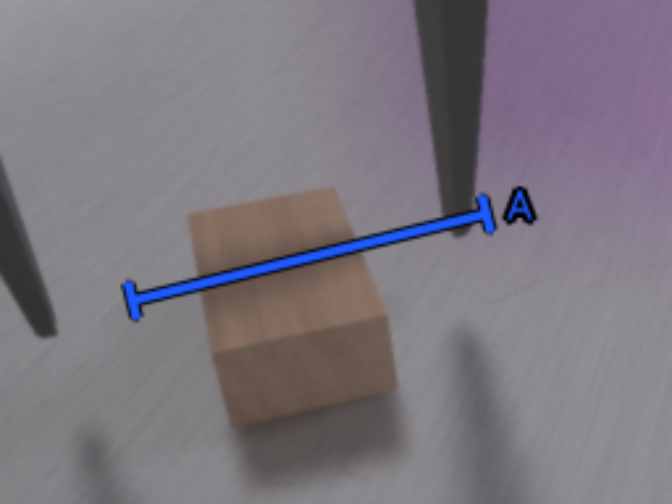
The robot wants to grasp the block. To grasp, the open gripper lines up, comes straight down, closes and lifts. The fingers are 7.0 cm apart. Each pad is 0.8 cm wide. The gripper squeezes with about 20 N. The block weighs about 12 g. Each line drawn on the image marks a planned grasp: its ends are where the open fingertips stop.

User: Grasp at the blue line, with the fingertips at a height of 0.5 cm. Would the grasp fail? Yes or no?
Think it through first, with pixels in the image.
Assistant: Open fingertips: (132, 300) and (486, 213)
Way in: clear.
The fingers overlap it by 1.0 cm from their tips.
Width at the pads: 3.0 cm
Once gripped, the pads press on it about 5° from head-on.
Weight: about 12 g
Center of mass: (287, 296), 1.6 cm horizontally from the middle of where it's gripped
The pads can hold that.
Answer: No
